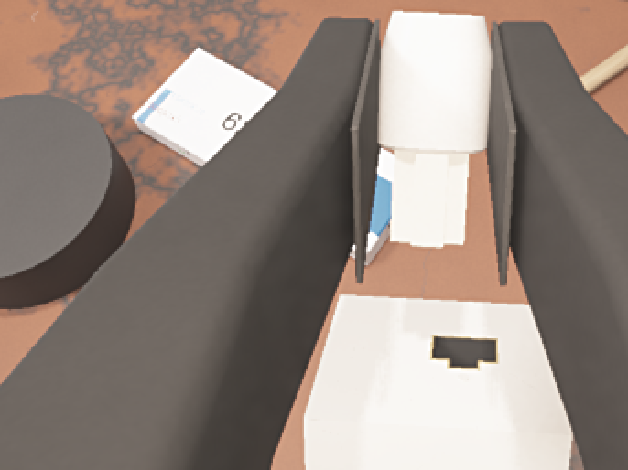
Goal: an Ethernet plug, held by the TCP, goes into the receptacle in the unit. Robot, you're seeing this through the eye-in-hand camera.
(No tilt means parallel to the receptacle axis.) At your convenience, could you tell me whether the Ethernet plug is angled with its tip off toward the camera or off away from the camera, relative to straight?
Toward
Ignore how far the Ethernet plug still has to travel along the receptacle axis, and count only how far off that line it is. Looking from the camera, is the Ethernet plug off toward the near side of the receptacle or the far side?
Near side
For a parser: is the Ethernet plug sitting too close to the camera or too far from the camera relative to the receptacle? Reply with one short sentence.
It is too close to the camera.
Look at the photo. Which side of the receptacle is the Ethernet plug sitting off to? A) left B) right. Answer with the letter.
A
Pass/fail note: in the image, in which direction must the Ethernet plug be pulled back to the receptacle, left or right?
Right
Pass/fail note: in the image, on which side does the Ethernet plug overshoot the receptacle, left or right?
Left
